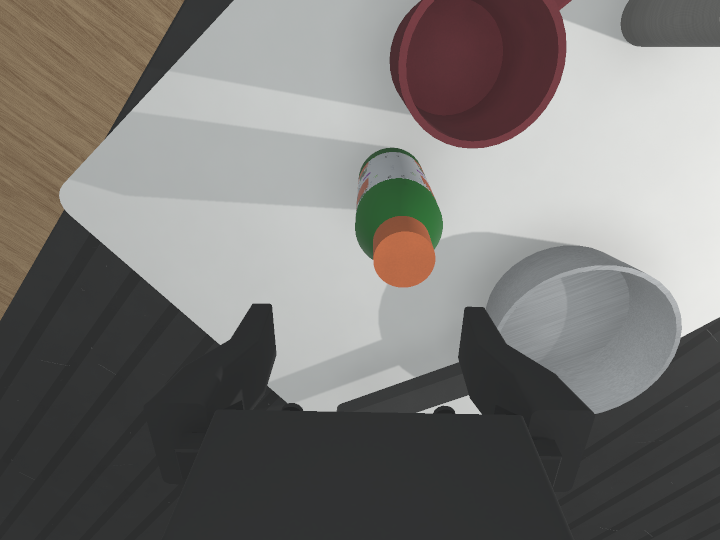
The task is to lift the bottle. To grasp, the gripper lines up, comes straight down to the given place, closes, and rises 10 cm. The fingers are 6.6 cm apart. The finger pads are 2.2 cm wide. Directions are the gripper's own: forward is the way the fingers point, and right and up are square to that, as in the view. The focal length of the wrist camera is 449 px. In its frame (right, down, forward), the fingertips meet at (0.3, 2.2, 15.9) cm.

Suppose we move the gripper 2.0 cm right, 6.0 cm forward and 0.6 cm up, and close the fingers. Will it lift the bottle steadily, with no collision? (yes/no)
yes
